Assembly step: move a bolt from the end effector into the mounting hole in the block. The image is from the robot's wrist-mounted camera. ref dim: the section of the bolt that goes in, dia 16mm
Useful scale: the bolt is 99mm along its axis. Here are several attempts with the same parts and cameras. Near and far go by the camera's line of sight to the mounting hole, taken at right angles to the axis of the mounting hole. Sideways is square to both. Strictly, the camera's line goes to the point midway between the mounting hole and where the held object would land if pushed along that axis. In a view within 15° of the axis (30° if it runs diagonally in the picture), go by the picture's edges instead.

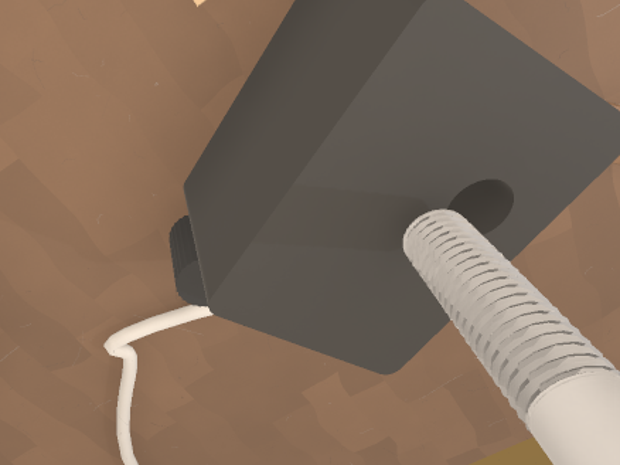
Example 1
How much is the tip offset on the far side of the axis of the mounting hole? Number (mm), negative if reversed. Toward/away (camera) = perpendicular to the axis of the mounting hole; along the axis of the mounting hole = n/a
-6.8
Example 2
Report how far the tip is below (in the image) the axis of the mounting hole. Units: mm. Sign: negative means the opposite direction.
11.5
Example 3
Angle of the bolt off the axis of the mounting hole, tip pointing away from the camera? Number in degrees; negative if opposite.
6
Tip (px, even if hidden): (434, 236)
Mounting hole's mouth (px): (479, 209)

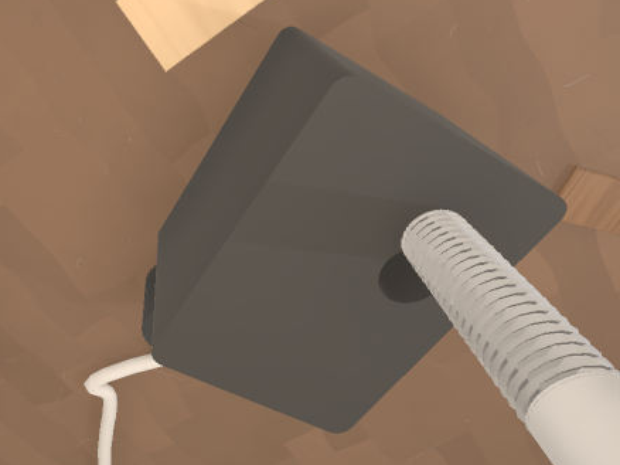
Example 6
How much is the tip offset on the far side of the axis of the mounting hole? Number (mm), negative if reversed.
-7.2
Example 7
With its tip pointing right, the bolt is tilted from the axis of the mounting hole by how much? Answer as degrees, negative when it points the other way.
0
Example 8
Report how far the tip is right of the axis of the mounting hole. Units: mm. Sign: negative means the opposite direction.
9.4
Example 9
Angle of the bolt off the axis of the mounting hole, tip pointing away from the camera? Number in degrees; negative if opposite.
0
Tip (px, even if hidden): (433, 237)
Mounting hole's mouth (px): (412, 276)
